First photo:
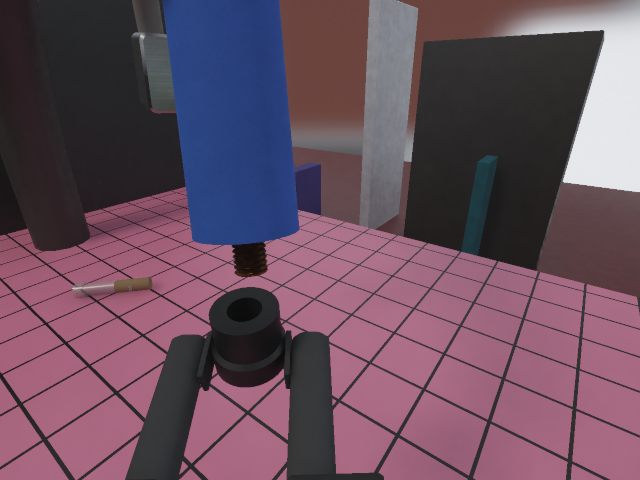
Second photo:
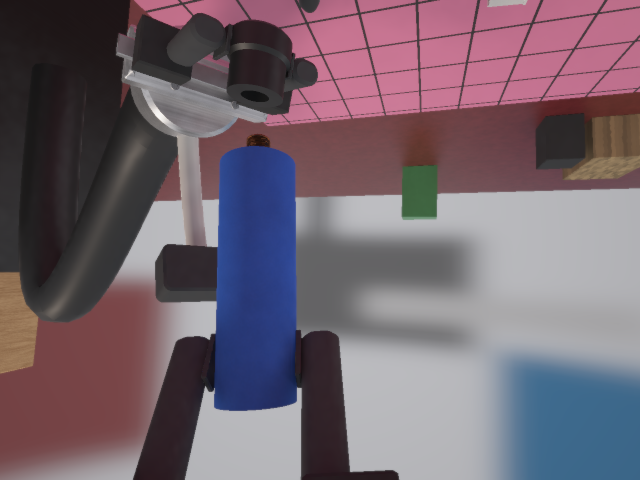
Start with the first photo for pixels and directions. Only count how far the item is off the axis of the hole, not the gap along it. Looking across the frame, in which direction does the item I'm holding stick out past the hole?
To the right.
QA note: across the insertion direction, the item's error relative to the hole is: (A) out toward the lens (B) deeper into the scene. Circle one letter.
A
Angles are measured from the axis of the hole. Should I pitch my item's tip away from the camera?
Yes.
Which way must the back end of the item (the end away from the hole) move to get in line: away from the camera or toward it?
Toward it
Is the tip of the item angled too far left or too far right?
Too far left
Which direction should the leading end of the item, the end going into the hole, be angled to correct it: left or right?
right
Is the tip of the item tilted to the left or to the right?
The tip is tilted to the left.
